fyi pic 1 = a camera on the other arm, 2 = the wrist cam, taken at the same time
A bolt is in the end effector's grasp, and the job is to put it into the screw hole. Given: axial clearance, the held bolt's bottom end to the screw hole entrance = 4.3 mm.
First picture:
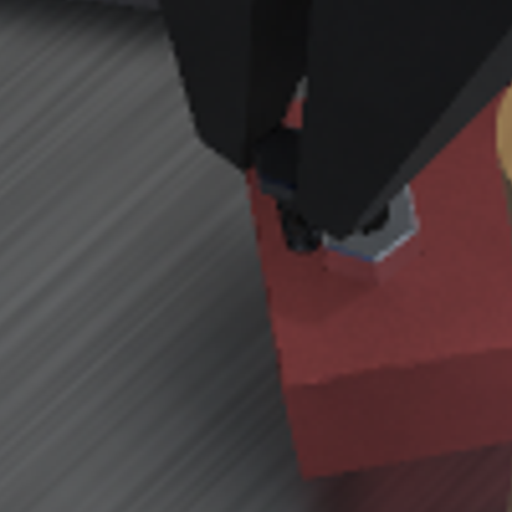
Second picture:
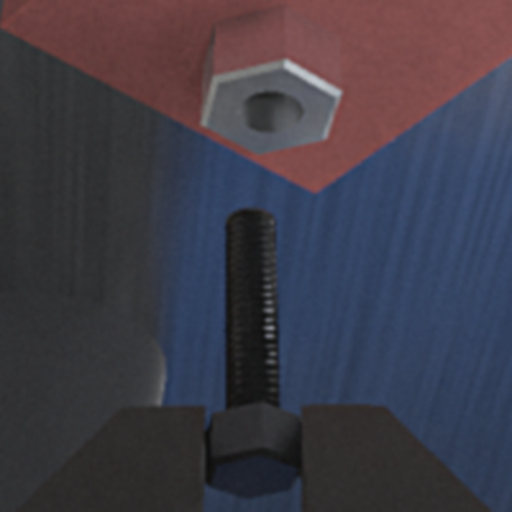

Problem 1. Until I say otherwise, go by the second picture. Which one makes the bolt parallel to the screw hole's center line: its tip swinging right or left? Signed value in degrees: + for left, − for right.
-2
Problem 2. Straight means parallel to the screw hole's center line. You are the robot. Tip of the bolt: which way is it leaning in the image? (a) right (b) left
b
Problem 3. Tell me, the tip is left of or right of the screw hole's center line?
left
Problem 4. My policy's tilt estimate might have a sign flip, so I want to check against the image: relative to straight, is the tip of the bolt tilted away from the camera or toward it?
The tip is tilted toward the camera.
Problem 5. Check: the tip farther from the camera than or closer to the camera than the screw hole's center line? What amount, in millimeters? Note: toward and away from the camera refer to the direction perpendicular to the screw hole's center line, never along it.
farther, 7.5 mm
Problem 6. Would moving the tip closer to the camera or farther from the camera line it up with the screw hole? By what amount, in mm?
closer, 7.5 mm
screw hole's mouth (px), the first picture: (366, 212)
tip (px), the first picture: (303, 237)
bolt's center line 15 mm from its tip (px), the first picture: (291, 174)
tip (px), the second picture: (250, 220)
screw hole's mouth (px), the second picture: (270, 112)
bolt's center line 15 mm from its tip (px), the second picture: (252, 412)
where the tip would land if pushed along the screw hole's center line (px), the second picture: (251, 173)
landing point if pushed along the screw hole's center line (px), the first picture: (307, 255)
